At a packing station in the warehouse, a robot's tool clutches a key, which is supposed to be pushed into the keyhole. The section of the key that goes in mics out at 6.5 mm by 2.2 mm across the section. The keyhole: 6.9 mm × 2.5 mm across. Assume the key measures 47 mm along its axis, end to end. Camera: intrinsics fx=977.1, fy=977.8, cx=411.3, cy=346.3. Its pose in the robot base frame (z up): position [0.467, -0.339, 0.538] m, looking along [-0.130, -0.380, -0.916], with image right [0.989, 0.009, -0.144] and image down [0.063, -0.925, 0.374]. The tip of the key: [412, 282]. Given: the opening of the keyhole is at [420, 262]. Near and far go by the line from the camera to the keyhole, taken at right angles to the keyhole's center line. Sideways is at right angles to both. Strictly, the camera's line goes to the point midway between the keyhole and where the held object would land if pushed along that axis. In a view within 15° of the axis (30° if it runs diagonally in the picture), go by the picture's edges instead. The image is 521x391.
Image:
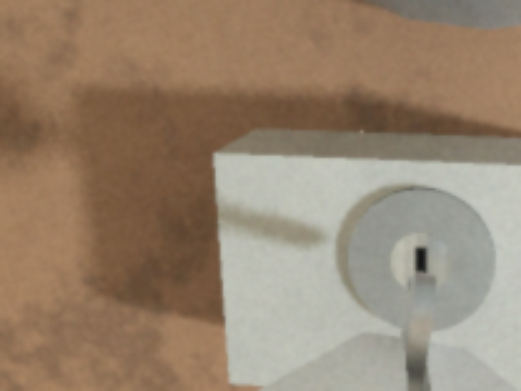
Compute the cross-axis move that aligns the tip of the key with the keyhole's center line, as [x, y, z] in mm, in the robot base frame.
[0.0, 0.1, 0.0]
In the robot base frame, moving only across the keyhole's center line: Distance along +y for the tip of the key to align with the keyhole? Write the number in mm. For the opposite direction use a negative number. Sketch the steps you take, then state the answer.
Move right ≈ 0.0 mm, along [0.92, -0.39, 0.00]
Move to the far side ≈ -0.1 mm, along [-0.39, -0.92, 0.00]
y: 0.0 × -0.39 + -0.1 × -0.92 = 0.1 mm
Final answer: +0.1
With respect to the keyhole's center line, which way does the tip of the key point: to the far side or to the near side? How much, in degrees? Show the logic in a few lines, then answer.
Tip at [412, 282]
30 mm back along its center line: [412, 339]
If it were straight, that would be at [385, 339]
The difference has a component of 10.1 px to the near side
At about 5.61 px/mm, that's 10.1 / 5.61 = 1.8 mm
Its tail end leans asin(1.8 / 30) = 3° that way, so its tip points to the far side
Final answer: far side, 3°
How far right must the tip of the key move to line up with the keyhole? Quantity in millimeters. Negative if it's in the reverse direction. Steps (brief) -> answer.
Tip at [412, 282], keyhole at [420, 262]
Gap along the axis ≈ 12.2 mm
Pushed straight in, it lands at [420, 263]
Its miss has a component of 0.2 px right
Scale that way ≈ 4.92 px/mm
Offset = 0.2 / 4.92 = 0.0 mm
Final answer: 0.0
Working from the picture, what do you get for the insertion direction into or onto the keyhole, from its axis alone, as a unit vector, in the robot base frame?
[0.00, 0.00, -1.00]
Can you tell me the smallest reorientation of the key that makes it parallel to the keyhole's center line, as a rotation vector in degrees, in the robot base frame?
[0, -8, 0]
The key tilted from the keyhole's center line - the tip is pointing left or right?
left
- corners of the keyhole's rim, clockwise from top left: [414, 246], [427, 246], [426, 279], [414, 278]
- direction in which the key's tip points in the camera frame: [0.00, -0.38, 0.93]
